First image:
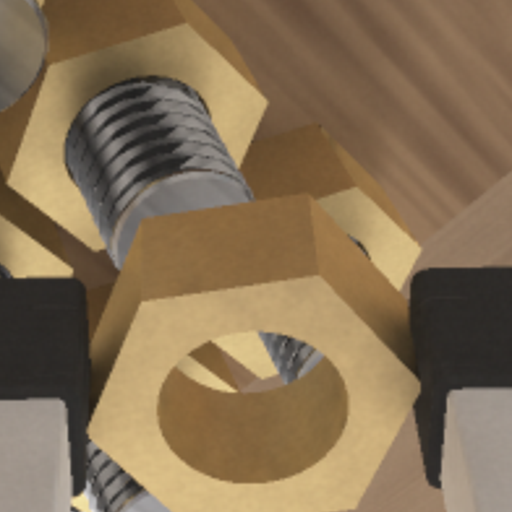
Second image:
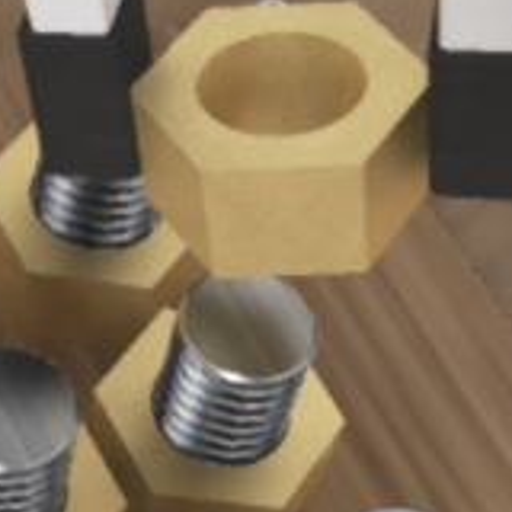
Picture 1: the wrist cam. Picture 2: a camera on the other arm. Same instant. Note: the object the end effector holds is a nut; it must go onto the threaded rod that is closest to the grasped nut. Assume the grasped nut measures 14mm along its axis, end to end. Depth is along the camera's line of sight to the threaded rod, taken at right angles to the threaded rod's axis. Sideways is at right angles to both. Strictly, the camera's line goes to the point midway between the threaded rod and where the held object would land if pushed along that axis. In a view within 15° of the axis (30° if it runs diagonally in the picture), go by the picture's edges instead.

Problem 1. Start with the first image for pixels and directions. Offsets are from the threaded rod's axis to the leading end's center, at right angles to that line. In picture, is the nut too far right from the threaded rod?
Yes
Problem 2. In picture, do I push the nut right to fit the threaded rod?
No
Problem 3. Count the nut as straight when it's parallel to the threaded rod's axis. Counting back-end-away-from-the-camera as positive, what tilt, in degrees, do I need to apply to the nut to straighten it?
13 degrees
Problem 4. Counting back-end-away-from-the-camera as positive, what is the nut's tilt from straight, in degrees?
-13 degrees
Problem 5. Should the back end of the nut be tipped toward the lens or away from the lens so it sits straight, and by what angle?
Away from the lens, 13°
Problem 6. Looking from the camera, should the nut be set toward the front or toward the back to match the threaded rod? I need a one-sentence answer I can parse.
It should be set toward the back.
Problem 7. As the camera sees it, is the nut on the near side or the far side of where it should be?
the near side
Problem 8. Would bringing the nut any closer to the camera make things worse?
Yes
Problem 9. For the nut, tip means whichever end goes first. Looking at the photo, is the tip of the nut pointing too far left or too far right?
It's pointing too far right.
